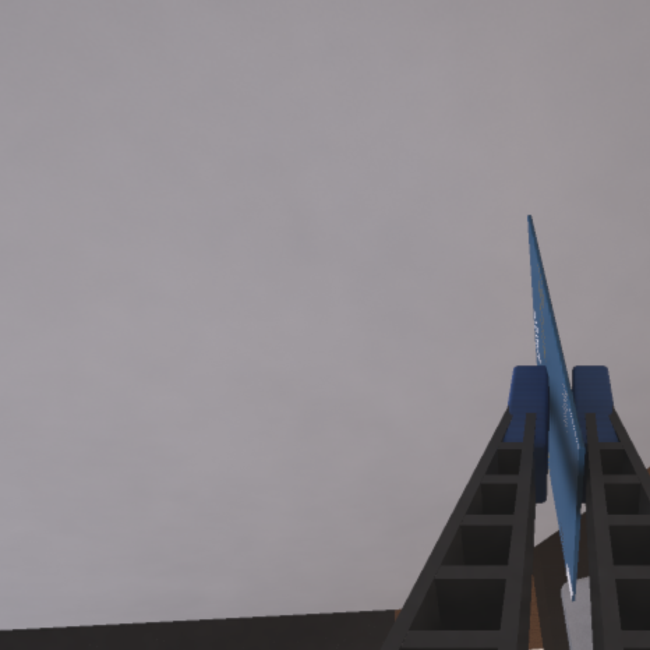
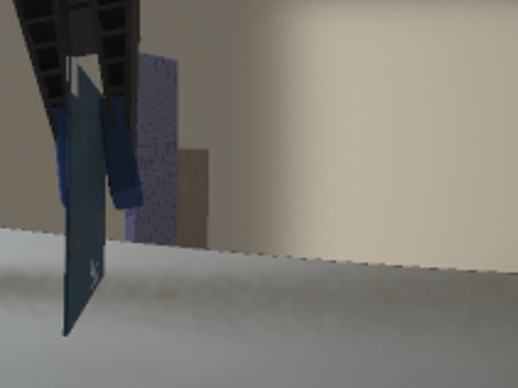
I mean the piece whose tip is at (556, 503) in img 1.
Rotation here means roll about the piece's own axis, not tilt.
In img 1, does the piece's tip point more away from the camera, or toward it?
away
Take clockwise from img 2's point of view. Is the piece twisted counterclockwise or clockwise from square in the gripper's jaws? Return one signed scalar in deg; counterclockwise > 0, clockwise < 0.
-10
